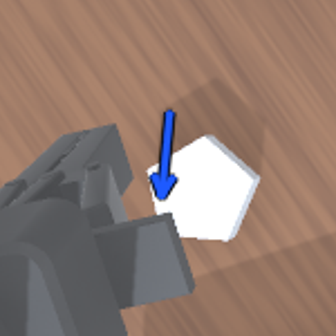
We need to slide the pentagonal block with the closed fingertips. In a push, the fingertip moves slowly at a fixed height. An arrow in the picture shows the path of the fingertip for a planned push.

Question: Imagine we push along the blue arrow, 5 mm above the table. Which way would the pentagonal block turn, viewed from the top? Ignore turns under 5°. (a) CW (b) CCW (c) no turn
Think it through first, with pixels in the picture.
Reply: The push goes from [169, 113] to [161, 195].
In the picture, it goes mostly down.
The center of mass is at [202, 191].
The push's line passes left of the center of mass.
Pushing down, left of the center of mass, turns it counterclockwise.
Answer: b
